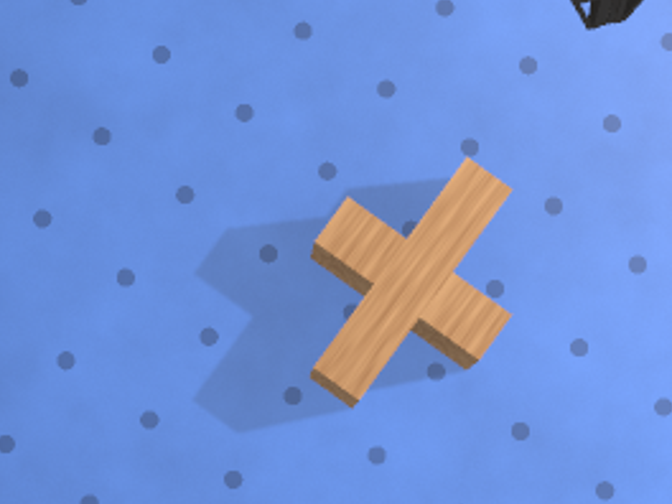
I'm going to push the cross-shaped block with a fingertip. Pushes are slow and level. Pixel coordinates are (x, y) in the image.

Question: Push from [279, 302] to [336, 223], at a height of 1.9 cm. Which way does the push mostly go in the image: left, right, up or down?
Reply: up

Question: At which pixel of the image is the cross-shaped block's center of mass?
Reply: [408, 285]

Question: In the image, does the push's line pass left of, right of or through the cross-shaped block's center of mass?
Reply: Left of it

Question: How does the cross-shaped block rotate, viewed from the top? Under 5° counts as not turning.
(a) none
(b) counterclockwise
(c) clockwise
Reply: c
